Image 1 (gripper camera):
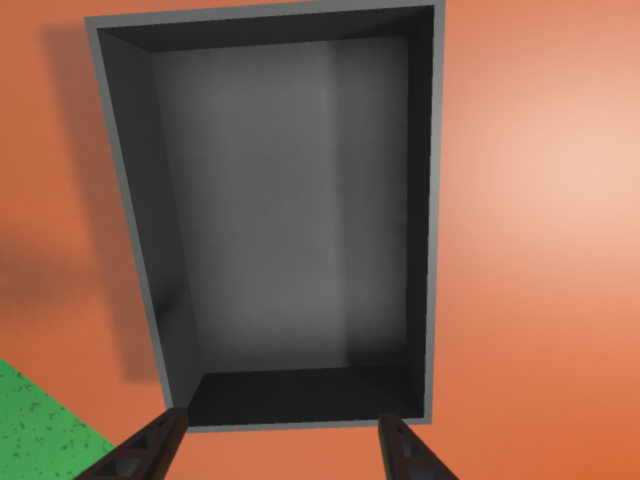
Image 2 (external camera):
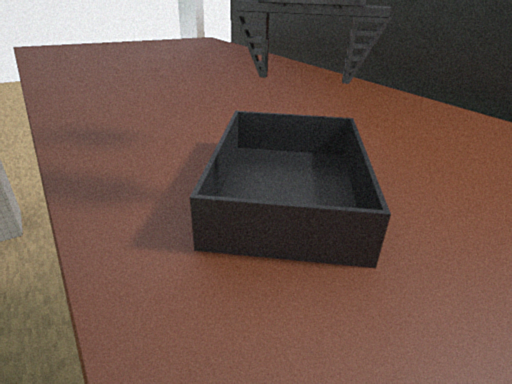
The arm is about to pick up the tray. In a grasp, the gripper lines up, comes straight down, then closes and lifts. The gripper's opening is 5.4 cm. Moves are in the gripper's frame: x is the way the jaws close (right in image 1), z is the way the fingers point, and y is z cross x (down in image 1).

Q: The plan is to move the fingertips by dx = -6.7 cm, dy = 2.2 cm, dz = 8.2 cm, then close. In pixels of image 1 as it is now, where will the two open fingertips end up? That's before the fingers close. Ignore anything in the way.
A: (118, 330) and (223, 332)

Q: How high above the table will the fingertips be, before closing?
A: 3.1 cm

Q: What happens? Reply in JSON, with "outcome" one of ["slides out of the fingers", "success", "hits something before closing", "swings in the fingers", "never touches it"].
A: {"outcome": "success"}
